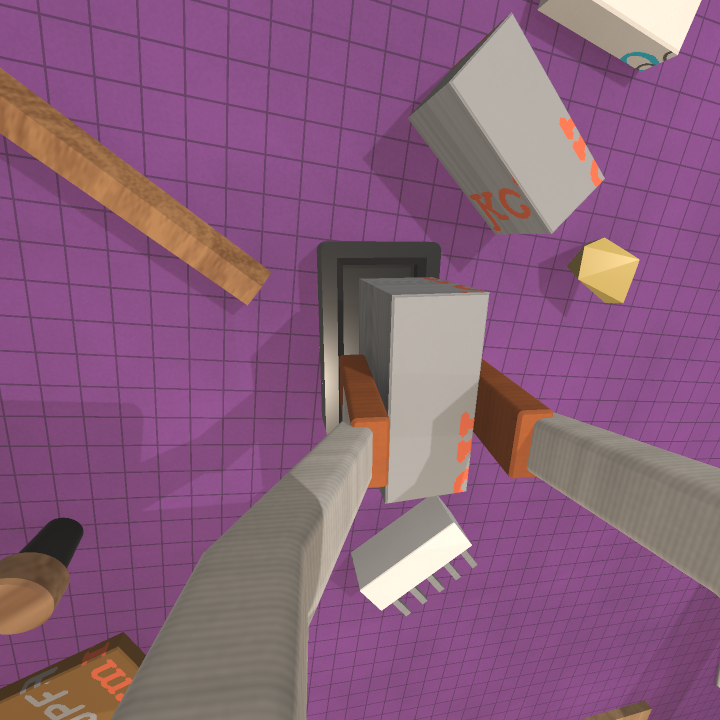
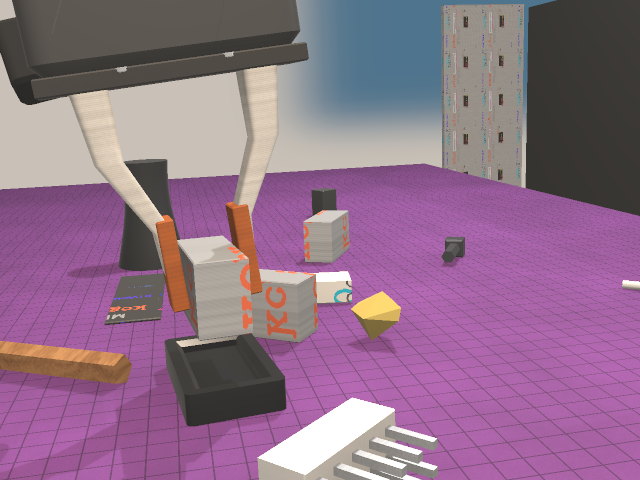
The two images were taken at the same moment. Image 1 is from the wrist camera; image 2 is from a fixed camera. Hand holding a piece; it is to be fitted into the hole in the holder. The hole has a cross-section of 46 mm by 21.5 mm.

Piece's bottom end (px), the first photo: (392, 362)
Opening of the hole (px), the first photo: (381, 345)
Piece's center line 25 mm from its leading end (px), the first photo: (431, 403)
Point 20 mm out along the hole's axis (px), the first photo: (403, 368)
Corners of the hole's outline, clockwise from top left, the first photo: (344, 265), (420, 264), (411, 412), (345, 419)
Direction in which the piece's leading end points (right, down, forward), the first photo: [-0.22, -0.31, 0.92]
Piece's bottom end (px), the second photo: (214, 319)
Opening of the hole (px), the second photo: (220, 357)
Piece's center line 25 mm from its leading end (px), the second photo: (210, 251)
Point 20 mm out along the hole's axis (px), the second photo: (216, 304)
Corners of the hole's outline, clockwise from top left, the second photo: (181, 342), (235, 334), (264, 375), (200, 385)
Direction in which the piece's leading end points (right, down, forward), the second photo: [0.04, 0.98, 0.19]
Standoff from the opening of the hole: 14.7 mm
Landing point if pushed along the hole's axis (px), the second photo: (217, 358)
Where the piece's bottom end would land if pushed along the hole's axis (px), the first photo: (377, 346)

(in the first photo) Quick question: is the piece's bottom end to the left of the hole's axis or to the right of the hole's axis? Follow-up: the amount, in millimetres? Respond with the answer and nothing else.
Left, 1.0 mm
